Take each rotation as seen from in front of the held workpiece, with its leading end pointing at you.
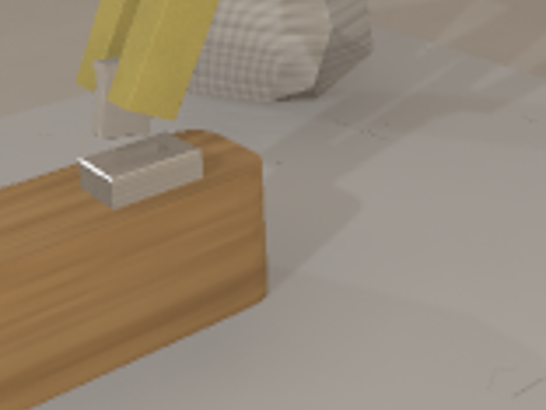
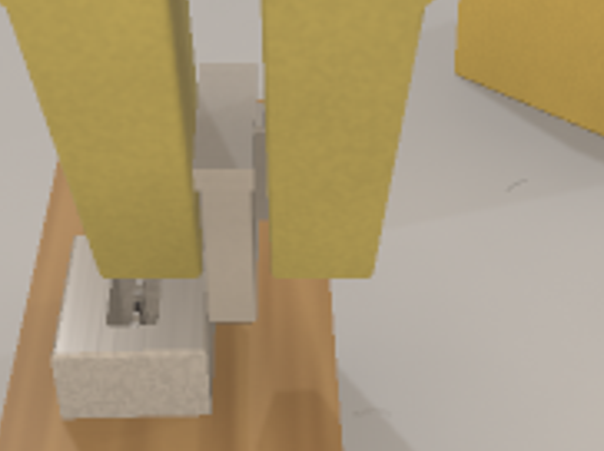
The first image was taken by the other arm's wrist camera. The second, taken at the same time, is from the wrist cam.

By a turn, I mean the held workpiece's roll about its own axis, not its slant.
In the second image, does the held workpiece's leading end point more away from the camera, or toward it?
away

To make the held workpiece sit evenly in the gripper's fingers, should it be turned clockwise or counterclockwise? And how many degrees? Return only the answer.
0°
